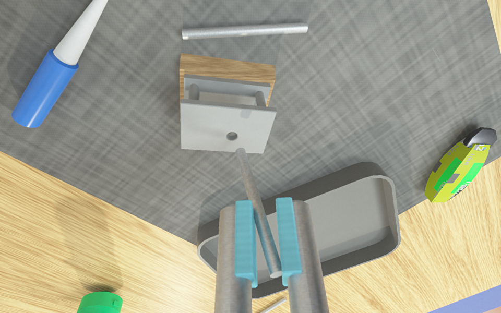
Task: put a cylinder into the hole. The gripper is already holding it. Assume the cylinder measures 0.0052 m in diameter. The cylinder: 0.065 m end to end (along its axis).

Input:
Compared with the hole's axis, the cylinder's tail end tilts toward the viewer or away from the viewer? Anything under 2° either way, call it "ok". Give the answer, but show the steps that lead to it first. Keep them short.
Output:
Tip at x=240, y=151
50 mm back along its center line: x=266, y=237
If it were straight, that would be at x=248, y=243
The difference has a component of 3.7 px toward the viewer
At about 1.07 px/mm, that's 3.7 / 1.07 = 3.5 mm
Its tail end leans asin(3.5 / 50) = 4° that way, so its tip points away from the viewer
Answer: Toward
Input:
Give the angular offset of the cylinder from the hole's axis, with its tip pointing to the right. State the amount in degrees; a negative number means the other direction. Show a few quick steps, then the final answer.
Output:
Tip at x=240, y=151
50 mm back along its center line: x=266, y=237
If it were straight, that would be at x=248, y=243
The difference has a component of 17.8 px to the right
At about 2.54 px/mm, that's 17.8 / 2.54 = 7.0 mm
Its tail end leans asin(7.0 / 50) = 8° that way, so its tip points to the left
Answer: -8
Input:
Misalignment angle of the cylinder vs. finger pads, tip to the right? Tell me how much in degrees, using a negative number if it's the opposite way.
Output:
-13
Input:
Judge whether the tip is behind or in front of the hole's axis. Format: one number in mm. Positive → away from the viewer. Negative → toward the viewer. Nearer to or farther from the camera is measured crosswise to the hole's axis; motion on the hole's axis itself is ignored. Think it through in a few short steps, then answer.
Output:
Tip at x=240, y=151, hole at x=232, y=136
Gap along the axis ≈ 11.1 mm
Pushed straight in, it lands at x=239, y=136
Its miss has a component of 0.4 px away from the viewer
Scale that way ≈ 1.31 px/mm
Offset = 0.4 / 1.31 = 0.3 mm
Answer: 0.3
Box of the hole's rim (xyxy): [226, 132, 237, 140]
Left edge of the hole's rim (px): x=226, y=136
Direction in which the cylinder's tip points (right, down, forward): [-0.23, -0.68, 0.69]
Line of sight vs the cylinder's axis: 44°
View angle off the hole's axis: 44°
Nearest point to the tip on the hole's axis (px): x=232, y=151
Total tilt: 9°
